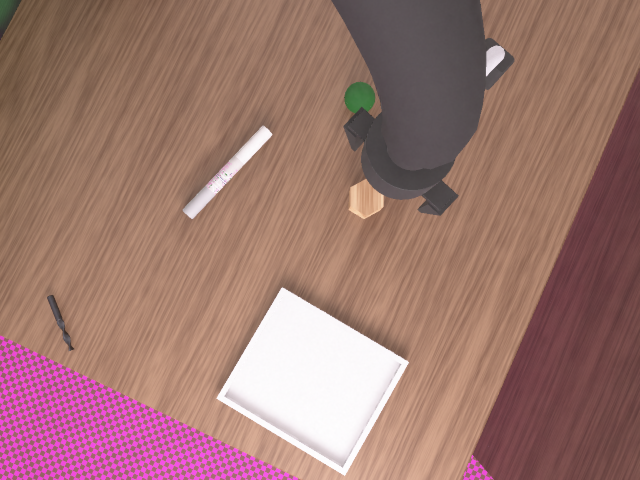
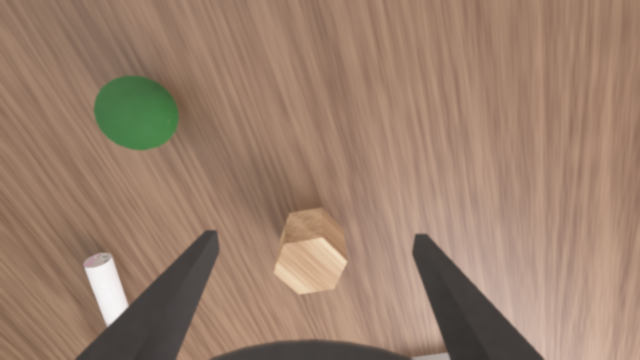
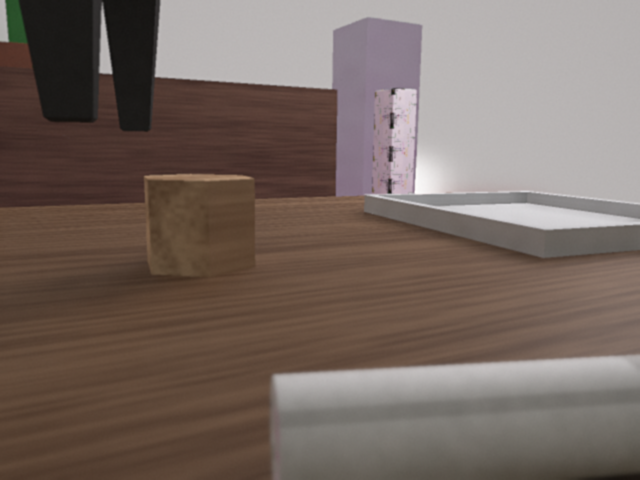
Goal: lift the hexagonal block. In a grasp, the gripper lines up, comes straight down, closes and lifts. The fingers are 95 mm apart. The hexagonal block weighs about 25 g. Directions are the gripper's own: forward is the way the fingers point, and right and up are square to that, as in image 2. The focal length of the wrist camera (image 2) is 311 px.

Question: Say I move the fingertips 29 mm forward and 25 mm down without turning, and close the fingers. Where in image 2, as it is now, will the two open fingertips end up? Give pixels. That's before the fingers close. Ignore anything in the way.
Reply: (237, 245) and (394, 248)

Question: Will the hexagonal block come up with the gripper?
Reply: Yes.

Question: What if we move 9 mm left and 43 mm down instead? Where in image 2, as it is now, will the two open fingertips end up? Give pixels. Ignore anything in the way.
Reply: (211, 305) and (385, 307)

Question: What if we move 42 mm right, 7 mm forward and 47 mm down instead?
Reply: (305, 302) and (471, 304)

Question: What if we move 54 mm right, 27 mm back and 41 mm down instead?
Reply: (328, 350) and (532, 352)

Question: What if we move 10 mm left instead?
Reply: (197, 239) and (392, 242)

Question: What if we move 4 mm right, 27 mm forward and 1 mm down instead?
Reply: (240, 212) and (407, 215)

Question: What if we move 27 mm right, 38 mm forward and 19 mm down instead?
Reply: (283, 229) and (435, 232)

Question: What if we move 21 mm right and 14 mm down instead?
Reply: (263, 263) and (450, 266)
